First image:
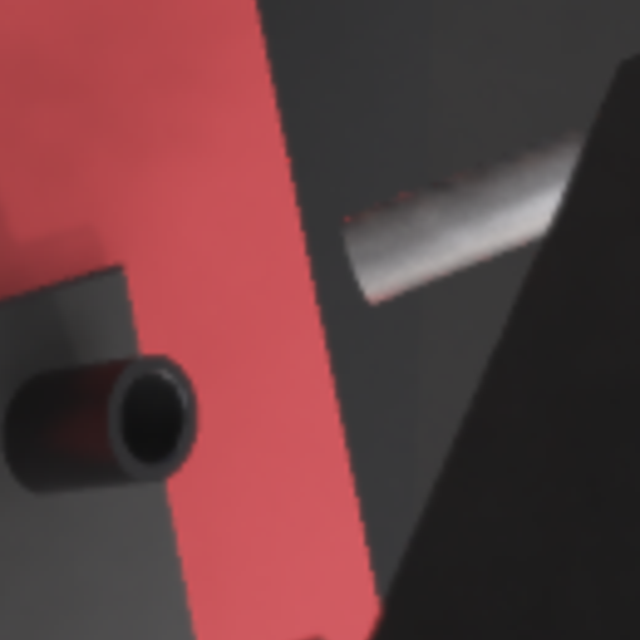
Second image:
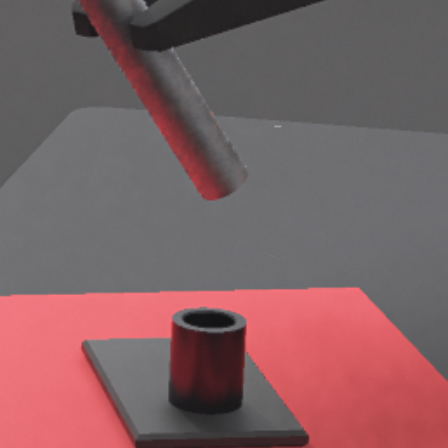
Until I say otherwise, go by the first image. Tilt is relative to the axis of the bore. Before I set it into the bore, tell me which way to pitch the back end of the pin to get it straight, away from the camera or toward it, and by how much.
Toward the camera by 32°

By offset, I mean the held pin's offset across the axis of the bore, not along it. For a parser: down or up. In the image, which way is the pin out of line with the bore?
up

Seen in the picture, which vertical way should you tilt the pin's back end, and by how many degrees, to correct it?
Down, 13°

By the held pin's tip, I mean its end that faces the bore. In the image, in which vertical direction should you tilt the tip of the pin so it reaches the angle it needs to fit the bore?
Up
